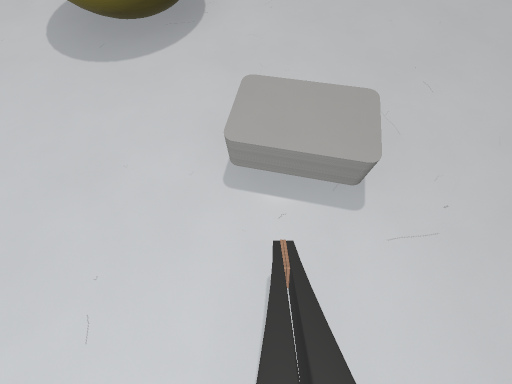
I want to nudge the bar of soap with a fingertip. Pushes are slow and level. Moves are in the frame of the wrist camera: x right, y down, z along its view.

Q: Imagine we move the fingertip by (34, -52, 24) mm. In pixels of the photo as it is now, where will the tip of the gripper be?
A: (335, 150)

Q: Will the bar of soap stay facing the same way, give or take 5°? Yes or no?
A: No
